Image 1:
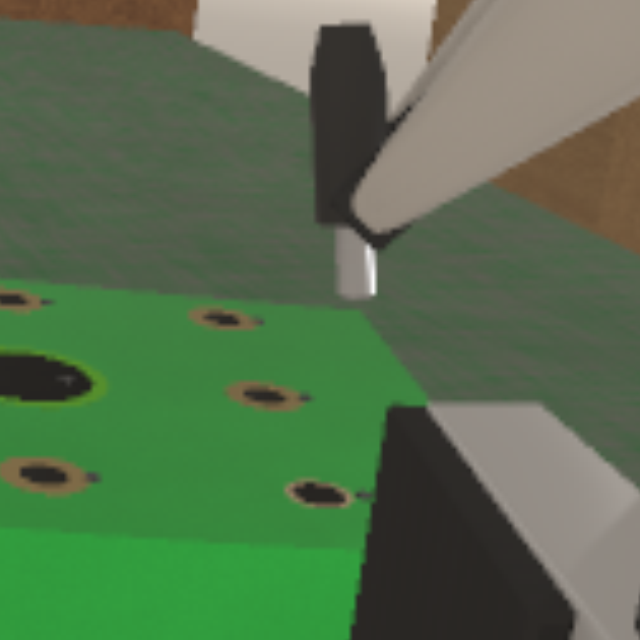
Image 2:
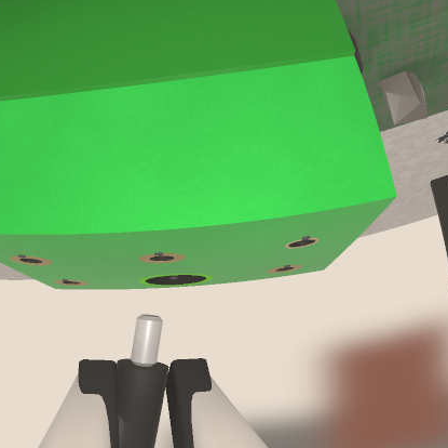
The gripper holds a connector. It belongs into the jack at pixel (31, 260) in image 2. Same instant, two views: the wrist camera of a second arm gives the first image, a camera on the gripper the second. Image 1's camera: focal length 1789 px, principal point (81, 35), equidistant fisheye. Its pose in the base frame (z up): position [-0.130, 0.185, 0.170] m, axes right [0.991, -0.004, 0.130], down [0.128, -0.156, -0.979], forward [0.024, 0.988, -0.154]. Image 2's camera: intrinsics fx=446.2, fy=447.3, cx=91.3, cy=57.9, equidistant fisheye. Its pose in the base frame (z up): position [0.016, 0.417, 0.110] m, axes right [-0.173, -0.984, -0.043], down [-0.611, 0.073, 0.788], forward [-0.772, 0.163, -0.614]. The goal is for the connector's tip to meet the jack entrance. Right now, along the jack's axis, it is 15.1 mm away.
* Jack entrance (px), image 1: (222, 319)
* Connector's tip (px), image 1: (357, 298)
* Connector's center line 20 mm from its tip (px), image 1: (351, 156)
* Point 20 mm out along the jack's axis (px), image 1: (241, 197)
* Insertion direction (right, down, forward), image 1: [-0.13, 0.98, 0.15]
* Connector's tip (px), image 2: (150, 315)
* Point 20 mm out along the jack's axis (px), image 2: (24, 335)
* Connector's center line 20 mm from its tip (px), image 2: (136, 402)
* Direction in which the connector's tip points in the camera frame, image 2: [0.15, -0.89, 0.43]
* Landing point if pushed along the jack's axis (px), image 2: (150, 248)
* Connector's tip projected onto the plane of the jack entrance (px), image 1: (339, 398)
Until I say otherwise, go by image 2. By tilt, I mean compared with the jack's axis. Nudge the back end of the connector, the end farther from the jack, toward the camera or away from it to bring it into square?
Toward the camera
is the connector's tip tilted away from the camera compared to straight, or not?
no
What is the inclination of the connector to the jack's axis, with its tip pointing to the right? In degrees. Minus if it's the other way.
6
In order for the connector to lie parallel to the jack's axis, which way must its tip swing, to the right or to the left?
Left
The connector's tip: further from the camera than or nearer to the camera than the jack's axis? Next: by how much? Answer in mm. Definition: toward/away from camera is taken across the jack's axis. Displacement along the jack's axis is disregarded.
Nearer, 20.2 mm
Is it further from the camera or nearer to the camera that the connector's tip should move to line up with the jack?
Further
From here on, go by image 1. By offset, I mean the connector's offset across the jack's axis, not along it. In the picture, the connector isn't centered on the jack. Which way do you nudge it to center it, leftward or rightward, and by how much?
Leftward, 19.2 mm
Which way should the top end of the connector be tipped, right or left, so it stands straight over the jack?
It should be tipped right.
